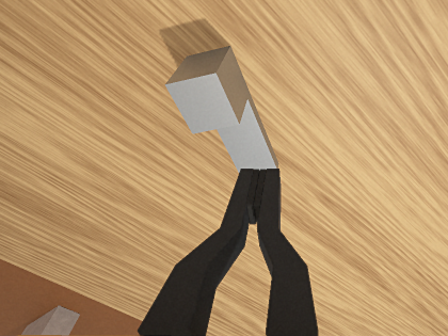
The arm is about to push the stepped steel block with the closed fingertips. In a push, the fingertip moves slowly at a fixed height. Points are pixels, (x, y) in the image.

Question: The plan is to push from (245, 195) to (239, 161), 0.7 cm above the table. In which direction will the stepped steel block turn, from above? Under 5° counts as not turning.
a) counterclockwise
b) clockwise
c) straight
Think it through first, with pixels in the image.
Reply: In the image, it goes mostly up.
The center of mass is at (223, 105). Projected to the push's height, it's at (226, 98).
The push's line passes through the center of mass.
Pushing up, through the center of mass, slides it with almost no turn.
Answer: c
